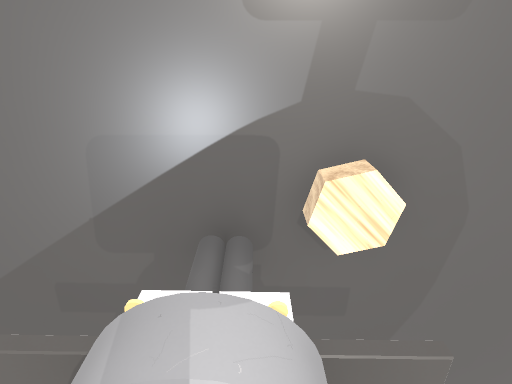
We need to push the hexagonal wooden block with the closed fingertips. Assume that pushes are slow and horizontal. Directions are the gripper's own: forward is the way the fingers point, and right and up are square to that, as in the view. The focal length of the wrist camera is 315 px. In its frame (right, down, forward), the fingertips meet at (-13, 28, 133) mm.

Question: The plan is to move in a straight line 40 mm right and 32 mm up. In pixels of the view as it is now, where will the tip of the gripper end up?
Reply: (328, 189)

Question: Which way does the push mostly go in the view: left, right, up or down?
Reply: right

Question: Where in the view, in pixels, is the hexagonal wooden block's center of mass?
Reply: (351, 207)

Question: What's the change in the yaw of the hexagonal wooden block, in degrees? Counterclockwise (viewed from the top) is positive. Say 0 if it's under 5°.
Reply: -38
